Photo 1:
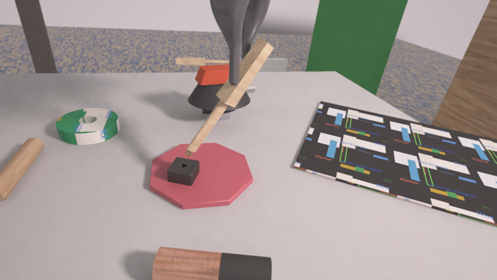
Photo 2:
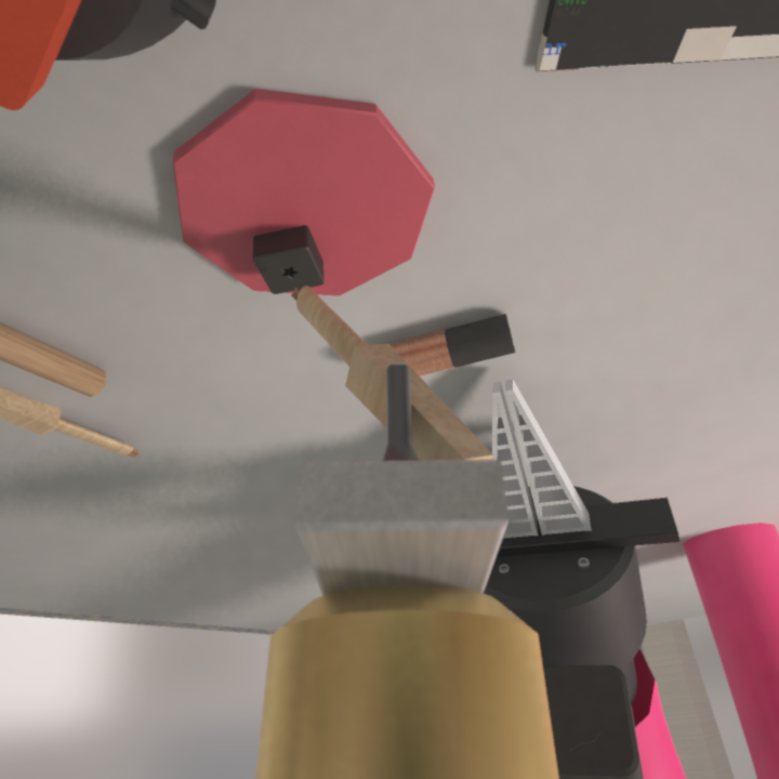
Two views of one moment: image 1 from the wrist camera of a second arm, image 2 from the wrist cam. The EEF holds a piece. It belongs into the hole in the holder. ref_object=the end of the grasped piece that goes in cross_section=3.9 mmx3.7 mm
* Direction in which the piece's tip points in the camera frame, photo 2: [-0.48, -0.50, 0.72]
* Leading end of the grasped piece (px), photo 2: (297, 293)
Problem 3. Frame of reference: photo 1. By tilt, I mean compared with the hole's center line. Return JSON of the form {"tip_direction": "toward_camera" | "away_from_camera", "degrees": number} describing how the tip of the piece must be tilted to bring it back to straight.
{"tip_direction": "away_from_camera", "degrees": 6}
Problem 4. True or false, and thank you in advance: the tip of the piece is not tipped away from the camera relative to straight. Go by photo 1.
True
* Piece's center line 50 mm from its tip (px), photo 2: (387, 385)
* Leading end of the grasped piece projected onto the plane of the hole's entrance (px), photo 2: (297, 270)
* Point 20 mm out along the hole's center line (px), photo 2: (289, 331)
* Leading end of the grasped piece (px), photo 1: (187, 155)
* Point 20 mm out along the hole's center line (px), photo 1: (182, 137)
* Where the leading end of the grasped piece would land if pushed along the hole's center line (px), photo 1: (187, 166)
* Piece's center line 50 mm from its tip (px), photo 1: (234, 88)
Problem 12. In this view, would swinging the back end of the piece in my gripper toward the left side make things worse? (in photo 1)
No
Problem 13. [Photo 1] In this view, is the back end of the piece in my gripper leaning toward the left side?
No
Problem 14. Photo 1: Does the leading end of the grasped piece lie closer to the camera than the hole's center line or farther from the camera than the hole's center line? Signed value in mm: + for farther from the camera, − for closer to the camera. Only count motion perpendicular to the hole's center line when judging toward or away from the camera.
-0.7
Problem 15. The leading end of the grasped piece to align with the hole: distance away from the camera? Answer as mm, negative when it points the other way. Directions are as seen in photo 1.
+0.7
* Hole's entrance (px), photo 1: (183, 165)
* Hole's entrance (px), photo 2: (289, 272)
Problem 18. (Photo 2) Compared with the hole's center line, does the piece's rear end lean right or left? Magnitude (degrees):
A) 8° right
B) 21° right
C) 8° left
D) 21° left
B
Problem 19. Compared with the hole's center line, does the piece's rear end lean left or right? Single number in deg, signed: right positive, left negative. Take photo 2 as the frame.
+21
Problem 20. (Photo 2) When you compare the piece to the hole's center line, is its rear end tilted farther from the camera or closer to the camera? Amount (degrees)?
Closer, 27°
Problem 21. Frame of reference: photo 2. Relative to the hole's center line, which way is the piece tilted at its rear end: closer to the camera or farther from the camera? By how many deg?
Closer, 27°
